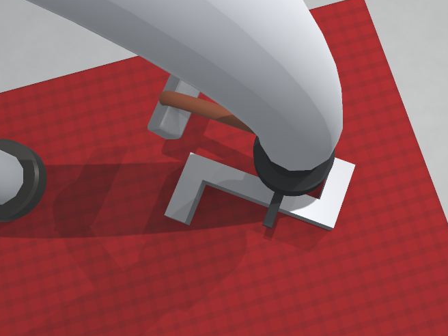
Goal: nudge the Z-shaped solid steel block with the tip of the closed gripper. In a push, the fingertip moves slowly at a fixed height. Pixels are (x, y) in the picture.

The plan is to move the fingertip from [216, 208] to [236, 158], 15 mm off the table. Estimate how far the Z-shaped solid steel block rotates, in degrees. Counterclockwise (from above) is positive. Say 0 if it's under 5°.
-24

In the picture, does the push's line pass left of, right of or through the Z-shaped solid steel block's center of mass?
Left of it

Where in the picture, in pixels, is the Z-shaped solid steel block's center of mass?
[261, 191]

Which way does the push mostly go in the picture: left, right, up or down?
up
